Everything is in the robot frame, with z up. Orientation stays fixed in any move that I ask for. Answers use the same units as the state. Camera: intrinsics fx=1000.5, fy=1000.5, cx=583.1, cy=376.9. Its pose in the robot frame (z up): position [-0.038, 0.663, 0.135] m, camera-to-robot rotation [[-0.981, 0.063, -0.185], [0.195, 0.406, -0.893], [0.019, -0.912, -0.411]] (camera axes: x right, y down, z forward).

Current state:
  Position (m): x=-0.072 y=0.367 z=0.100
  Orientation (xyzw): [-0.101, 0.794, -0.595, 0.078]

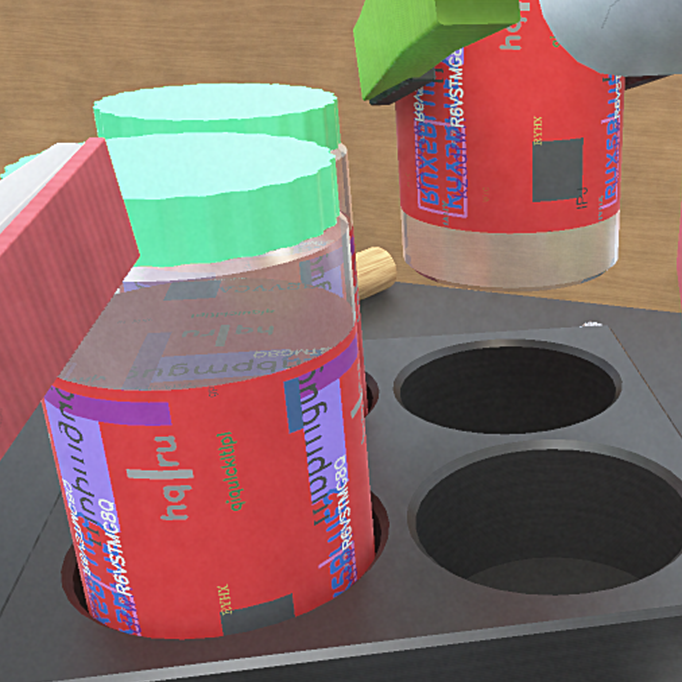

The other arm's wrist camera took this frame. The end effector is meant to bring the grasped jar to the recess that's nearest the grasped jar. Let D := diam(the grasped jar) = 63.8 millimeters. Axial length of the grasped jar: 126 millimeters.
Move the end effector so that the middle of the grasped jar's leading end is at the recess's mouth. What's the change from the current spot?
x=0.002 y=0.001 z=-0.040
